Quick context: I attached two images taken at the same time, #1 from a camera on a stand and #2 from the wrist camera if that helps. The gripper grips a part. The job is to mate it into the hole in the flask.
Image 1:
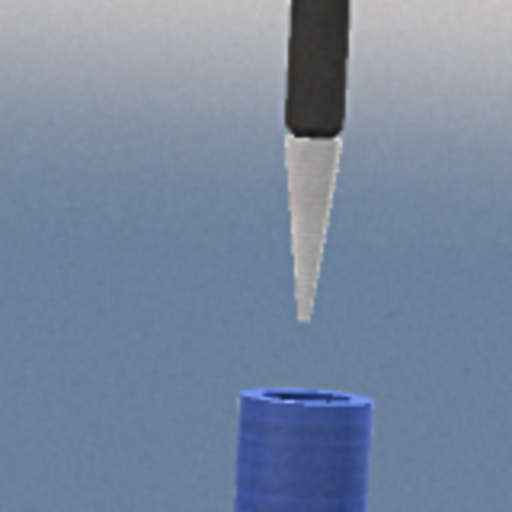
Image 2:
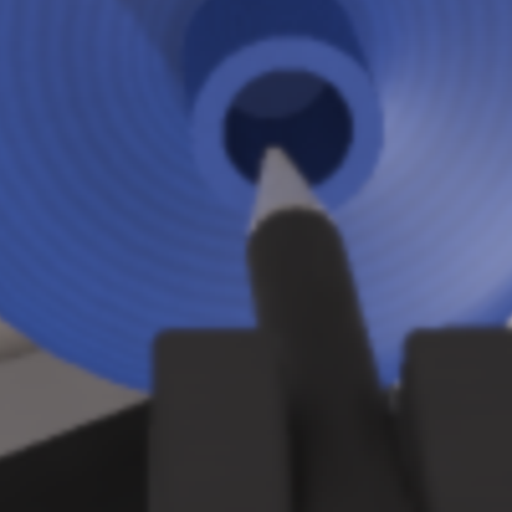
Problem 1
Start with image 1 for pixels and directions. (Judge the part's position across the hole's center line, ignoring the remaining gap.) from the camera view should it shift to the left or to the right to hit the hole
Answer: to the right
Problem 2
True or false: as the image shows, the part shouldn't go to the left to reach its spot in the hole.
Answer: True
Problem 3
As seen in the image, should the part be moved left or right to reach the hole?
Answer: Right
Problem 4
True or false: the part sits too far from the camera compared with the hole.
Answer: False
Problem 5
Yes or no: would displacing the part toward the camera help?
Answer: No
